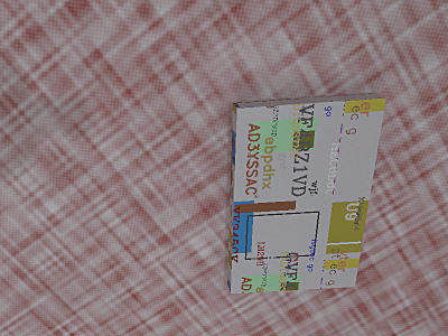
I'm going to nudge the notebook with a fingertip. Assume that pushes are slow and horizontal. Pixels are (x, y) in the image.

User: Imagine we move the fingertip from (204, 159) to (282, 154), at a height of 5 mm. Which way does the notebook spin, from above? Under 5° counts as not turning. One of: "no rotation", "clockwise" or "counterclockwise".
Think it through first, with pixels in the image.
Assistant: In the image, it goes mostly right.
The center of mass is at (298, 201).
The push's line passes above the center of mass.
Pushing right, above the center of mass, turns it clockwise.
Answer: clockwise
